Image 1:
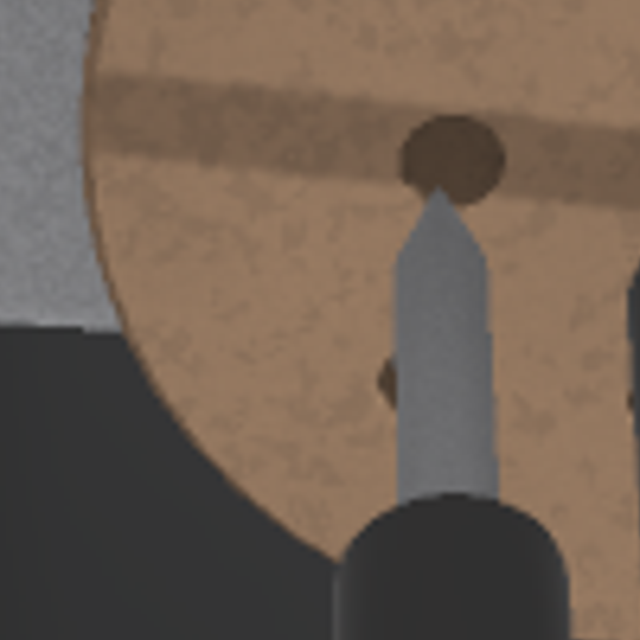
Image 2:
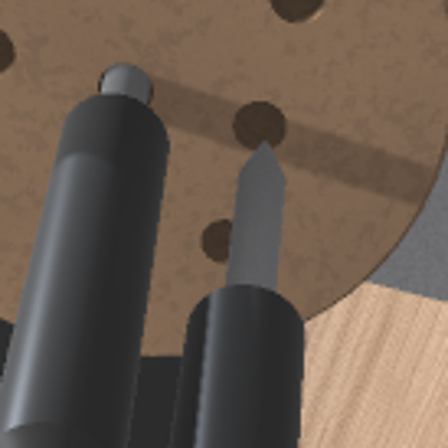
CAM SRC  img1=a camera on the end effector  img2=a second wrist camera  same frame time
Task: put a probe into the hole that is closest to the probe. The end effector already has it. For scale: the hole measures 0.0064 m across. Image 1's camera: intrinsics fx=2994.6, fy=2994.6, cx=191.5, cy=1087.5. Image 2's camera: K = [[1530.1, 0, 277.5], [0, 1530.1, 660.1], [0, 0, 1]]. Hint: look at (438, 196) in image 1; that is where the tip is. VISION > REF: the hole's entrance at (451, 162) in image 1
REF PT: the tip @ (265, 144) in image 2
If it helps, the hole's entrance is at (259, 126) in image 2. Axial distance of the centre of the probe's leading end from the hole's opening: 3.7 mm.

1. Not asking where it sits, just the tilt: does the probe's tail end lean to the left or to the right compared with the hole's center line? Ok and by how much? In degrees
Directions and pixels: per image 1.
right, 1°
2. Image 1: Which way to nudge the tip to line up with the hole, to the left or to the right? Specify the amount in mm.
right, 0.8 mm
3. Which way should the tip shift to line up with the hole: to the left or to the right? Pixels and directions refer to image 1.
right
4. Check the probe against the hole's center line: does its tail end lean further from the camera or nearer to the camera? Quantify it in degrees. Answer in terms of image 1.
nearer, 1°
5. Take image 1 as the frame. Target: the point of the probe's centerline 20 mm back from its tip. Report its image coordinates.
(444, 391)
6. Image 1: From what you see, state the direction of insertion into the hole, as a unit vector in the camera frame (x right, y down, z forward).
[0.06, -0.74, 0.67]
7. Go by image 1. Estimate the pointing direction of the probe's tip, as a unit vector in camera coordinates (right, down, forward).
[0.04, -0.73, 0.68]
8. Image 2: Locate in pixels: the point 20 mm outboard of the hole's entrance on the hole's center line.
(254, 217)
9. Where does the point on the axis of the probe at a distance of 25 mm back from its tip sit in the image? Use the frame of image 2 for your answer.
(253, 265)
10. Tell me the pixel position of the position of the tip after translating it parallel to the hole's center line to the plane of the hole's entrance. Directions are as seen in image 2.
(266, 128)
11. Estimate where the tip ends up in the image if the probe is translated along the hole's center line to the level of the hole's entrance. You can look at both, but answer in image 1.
(438, 162)
